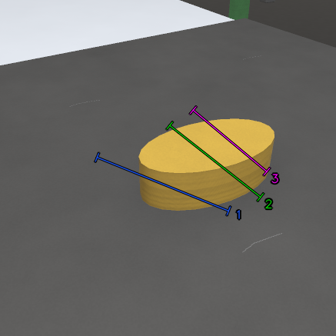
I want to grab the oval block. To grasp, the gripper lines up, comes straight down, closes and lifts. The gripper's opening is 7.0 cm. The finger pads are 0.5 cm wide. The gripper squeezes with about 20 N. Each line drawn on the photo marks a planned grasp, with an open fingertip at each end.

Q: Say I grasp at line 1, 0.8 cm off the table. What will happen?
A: It slips out as the fingers close.
